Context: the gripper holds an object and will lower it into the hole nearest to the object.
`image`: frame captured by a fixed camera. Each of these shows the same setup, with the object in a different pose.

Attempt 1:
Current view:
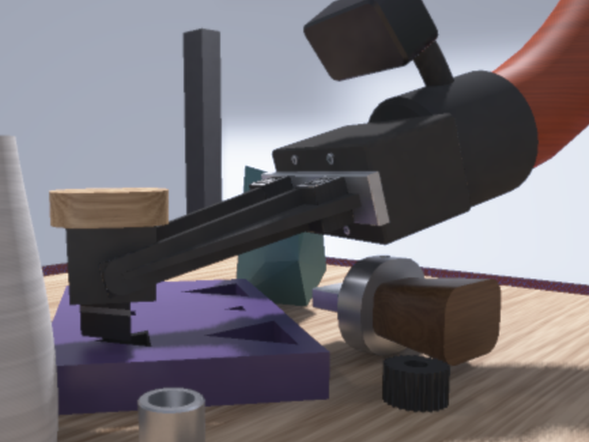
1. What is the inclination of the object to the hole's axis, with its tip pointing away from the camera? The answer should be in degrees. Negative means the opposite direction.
+1
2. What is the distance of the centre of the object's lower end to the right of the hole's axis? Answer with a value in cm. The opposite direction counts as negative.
-0.81
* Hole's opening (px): [130, 339]
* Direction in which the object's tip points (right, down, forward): [0.01, 0.99, 0.16]

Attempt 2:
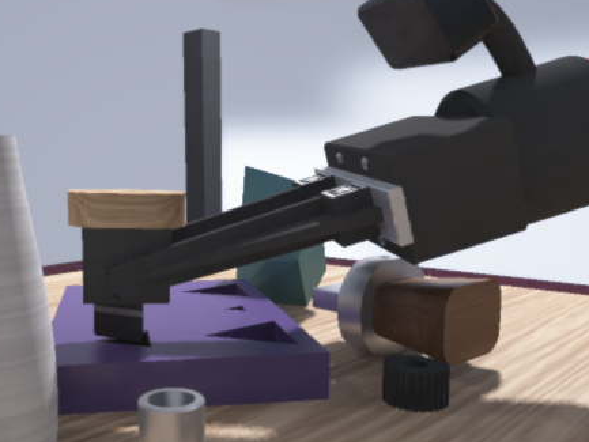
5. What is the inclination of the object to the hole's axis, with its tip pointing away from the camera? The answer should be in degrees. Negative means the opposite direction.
0
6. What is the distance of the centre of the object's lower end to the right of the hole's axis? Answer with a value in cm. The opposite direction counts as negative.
-0.21
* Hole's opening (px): [130, 339]
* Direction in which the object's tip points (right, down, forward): [-0.02, 0.99, 0.15]

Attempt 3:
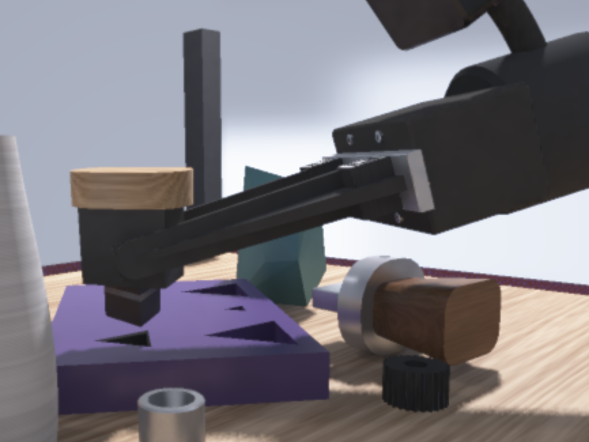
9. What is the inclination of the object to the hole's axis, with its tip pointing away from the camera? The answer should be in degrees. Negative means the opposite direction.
+3
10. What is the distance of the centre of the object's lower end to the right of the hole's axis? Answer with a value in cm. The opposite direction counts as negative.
+0.25
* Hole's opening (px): [130, 339]
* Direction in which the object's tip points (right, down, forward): [0.02, 0.98, 0.20]

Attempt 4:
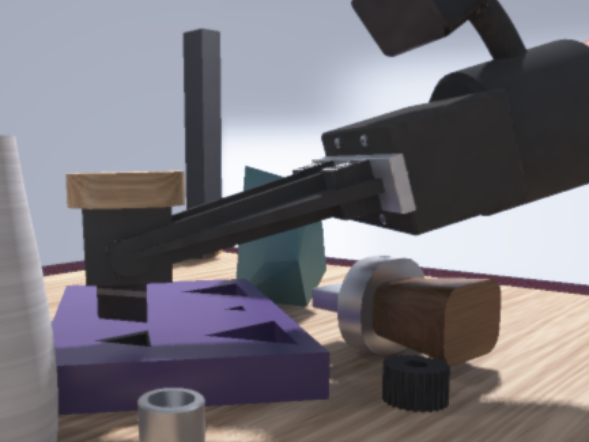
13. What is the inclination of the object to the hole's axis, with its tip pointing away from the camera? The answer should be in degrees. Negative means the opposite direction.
0
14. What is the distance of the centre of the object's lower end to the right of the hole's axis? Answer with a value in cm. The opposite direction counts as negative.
0.00
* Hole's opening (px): [130, 339]
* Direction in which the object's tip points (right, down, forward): [0.02, 0.99, 0.15]

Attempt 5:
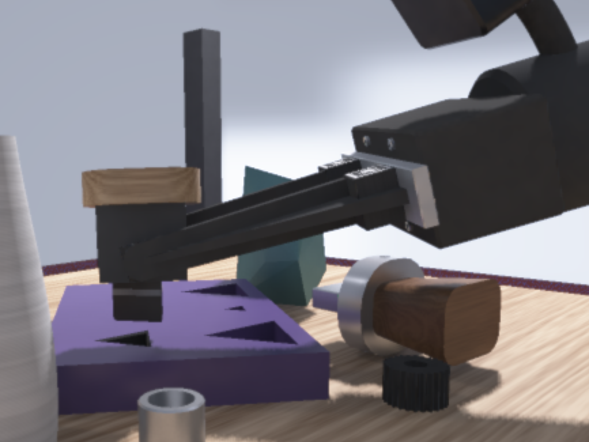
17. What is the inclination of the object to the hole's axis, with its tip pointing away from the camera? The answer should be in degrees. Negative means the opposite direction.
-6
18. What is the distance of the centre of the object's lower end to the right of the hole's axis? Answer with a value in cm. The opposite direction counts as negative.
+0.74
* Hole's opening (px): [130, 339]
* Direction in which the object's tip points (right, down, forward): [0.03, 1.00, 0.04]
